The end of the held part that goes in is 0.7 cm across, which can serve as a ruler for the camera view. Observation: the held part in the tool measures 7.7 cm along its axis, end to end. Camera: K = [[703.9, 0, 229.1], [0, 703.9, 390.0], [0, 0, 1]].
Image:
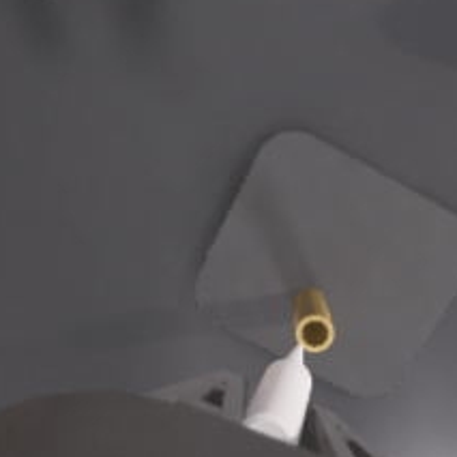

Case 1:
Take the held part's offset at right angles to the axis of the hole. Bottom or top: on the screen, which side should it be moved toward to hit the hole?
top
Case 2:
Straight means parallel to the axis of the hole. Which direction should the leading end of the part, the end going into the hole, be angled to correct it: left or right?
left
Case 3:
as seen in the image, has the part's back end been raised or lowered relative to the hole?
it's been raised.
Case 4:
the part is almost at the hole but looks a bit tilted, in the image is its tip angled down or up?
its tip is angled down.
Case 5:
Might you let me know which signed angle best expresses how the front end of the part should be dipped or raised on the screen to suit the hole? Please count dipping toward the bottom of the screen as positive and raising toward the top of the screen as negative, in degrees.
-2°
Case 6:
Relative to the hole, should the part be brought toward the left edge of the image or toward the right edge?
It should be brought toward the right edge.
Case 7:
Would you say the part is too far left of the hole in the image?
Yes
